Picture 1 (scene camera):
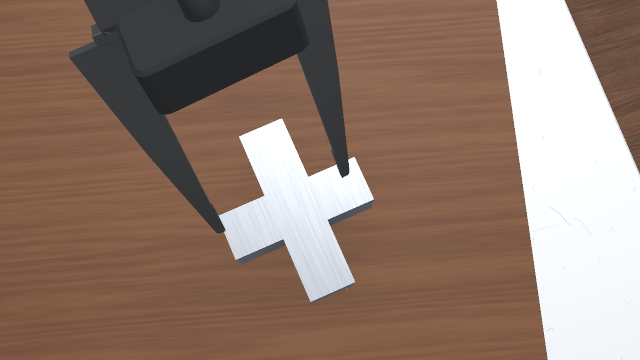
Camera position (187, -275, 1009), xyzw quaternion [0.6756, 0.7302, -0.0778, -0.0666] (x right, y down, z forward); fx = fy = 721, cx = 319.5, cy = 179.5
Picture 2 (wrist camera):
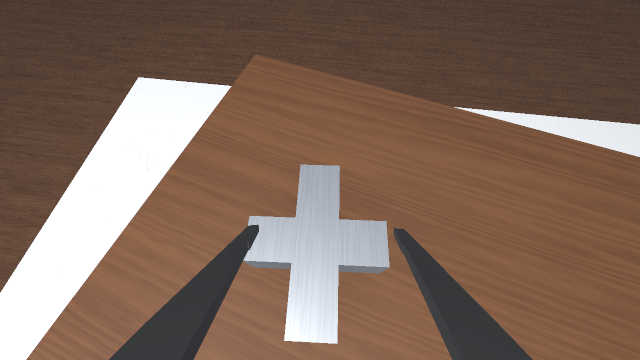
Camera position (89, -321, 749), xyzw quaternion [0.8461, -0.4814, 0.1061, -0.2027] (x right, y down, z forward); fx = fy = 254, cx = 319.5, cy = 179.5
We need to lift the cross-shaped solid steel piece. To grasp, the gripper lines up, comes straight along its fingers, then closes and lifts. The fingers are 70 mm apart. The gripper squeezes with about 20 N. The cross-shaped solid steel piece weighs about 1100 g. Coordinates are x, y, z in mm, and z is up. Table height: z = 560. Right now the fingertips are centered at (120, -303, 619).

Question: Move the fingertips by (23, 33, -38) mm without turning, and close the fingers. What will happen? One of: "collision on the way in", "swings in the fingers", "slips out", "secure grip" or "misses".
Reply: swings in the fingers

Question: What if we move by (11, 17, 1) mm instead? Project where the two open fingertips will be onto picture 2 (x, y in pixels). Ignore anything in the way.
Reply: (245, 194) and (373, 196)

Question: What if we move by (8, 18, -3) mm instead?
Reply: (242, 200) and (367, 203)

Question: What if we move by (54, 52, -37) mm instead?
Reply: (258, 149) and (348, 151)
